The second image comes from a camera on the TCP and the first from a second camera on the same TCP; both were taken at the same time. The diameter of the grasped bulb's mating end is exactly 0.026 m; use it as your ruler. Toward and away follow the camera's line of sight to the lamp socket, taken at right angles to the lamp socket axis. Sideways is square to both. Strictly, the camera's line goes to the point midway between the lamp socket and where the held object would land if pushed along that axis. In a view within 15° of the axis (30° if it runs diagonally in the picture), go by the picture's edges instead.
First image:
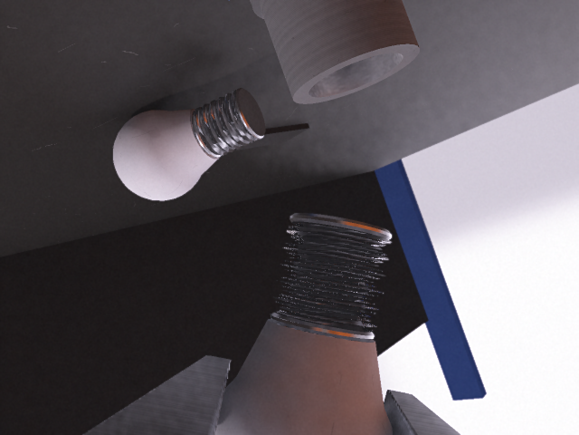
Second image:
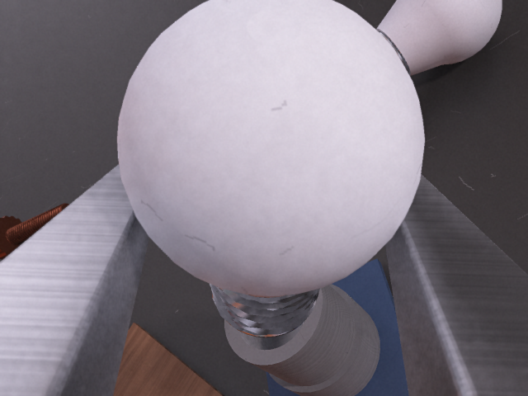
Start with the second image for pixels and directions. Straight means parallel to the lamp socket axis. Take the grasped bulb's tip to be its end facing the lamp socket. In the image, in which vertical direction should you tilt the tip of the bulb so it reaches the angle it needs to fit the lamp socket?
Up

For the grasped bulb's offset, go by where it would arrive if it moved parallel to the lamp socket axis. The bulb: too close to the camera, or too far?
Too close

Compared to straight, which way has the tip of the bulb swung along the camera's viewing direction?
Away from the camera

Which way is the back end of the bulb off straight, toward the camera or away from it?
Toward the camera, by 25°.

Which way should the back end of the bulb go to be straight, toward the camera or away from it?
Away from the camera, by 25°.
